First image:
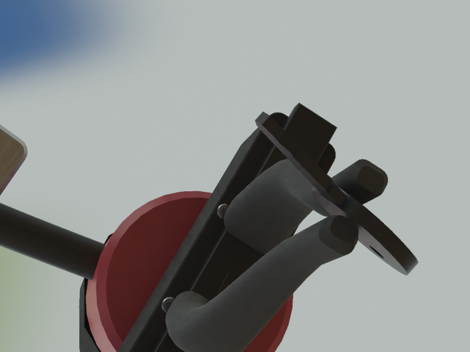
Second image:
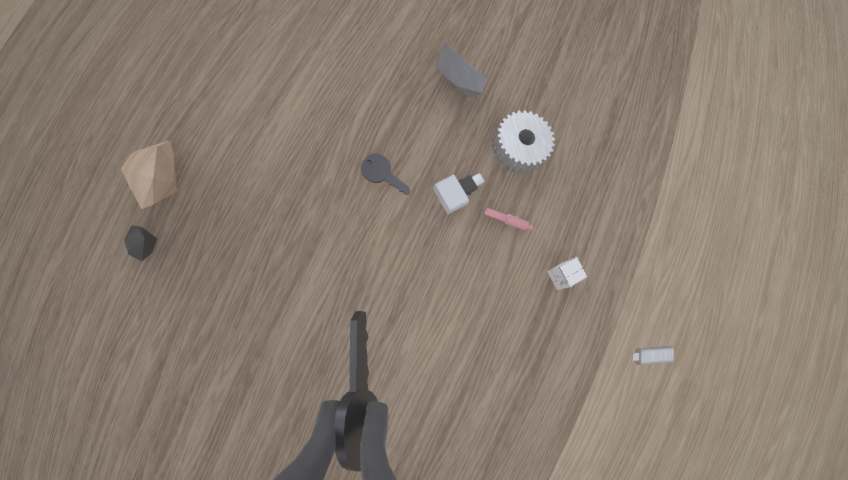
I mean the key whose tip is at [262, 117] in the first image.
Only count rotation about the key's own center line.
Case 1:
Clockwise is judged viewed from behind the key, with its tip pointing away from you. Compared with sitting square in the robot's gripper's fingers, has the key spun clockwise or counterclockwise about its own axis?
counterclockwise

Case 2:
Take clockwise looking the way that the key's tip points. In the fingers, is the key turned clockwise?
no

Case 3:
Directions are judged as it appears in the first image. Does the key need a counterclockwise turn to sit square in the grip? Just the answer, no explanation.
yes
